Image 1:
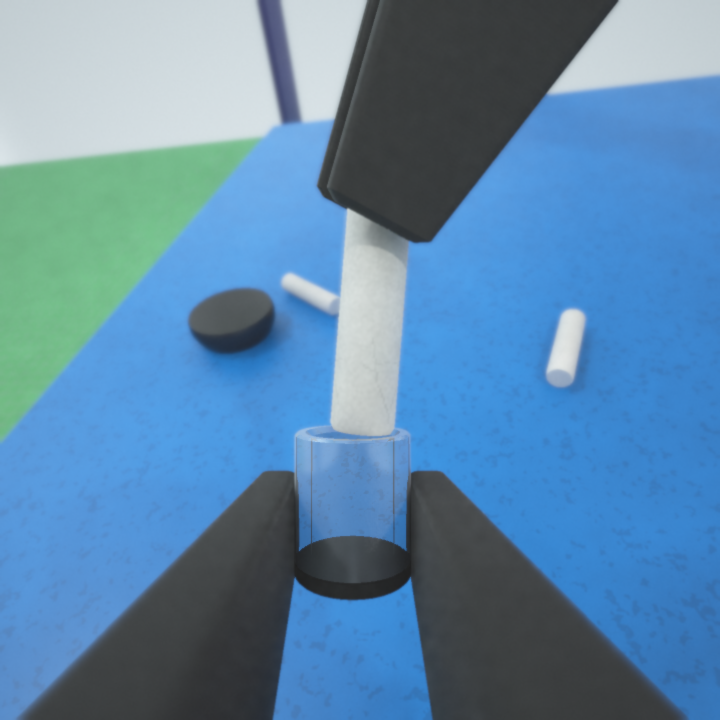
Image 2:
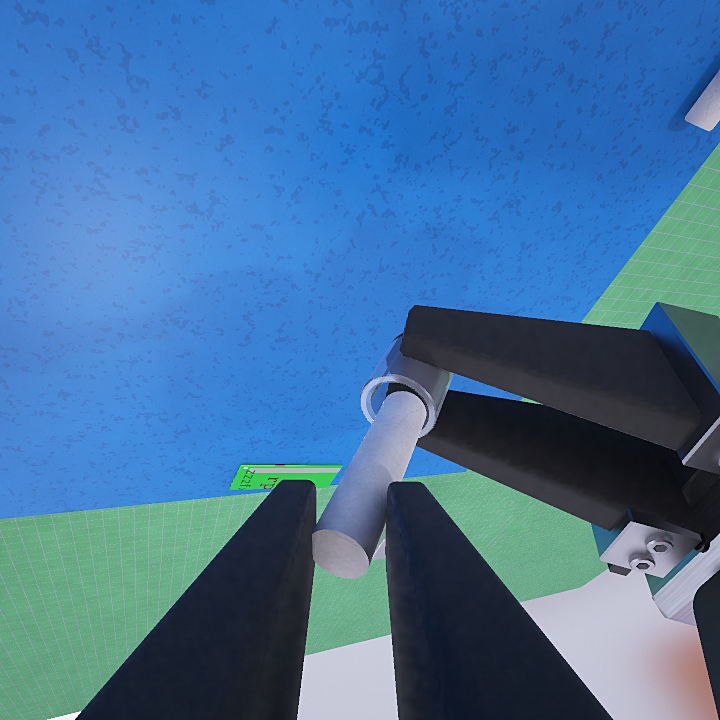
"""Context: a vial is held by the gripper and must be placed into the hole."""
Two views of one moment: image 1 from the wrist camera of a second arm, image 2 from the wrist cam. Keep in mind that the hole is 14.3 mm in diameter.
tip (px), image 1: [362, 430]
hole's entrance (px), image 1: [352, 431]
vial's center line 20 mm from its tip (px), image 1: [371, 311]
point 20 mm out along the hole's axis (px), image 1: [352, 315]
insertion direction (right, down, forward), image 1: [0.00, 1.00, -0.02]
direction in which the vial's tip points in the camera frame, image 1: [-0.08, 1.00, 0.00]
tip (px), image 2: [405, 408]
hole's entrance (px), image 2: [396, 408]
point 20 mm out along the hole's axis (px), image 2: [368, 463]
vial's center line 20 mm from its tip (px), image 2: [381, 459]
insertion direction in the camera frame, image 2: [0.37, -0.49, 0.79]
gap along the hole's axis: 0 mm
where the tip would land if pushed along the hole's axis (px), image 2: [405, 407]
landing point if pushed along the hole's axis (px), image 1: [362, 433]
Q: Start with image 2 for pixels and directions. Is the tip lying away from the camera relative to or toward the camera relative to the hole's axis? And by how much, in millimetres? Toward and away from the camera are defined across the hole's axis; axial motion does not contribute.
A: 2 mm toward
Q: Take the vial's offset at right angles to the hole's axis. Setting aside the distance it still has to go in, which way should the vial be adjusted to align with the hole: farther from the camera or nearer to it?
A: Farther
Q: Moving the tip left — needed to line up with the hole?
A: yes
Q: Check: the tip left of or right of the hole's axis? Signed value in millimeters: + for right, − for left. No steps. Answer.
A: 2
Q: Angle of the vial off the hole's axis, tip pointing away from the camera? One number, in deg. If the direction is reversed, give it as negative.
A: 5
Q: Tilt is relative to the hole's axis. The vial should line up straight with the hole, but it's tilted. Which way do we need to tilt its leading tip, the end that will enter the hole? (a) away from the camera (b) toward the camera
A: b
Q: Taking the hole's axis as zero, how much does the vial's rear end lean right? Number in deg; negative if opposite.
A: 1
